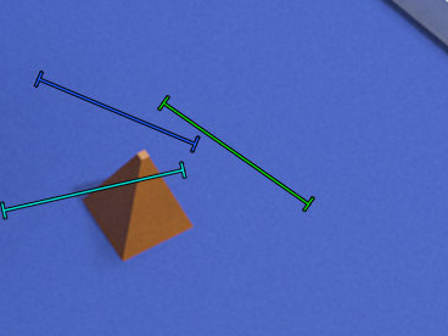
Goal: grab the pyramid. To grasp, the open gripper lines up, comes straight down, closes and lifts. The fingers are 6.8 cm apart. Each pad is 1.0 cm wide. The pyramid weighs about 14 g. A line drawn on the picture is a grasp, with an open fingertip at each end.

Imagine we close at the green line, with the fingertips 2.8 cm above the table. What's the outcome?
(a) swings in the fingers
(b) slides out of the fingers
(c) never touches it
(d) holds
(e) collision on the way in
c
